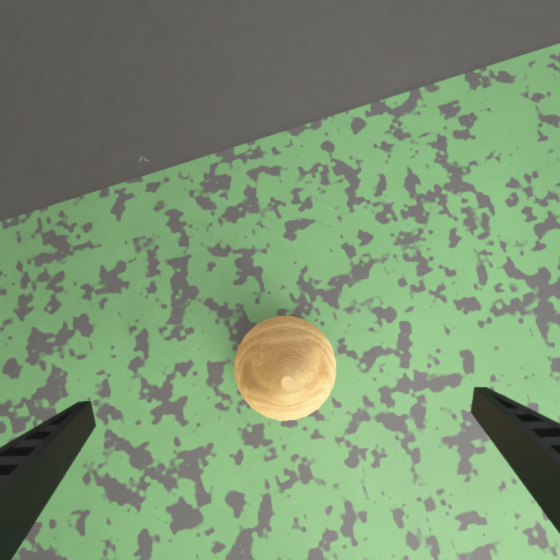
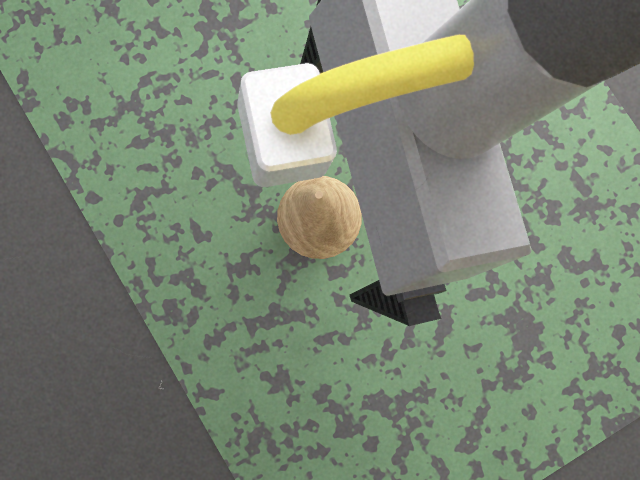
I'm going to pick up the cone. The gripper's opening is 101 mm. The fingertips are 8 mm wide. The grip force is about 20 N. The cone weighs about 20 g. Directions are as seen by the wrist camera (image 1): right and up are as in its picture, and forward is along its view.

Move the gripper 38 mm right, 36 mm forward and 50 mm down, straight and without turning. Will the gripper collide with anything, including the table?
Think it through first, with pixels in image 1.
Path of the gripper's tip: (283, 406) to (386, 509)
Height above the table: 68 mm to 25 mm
Nothing is in the way.
Answer: No
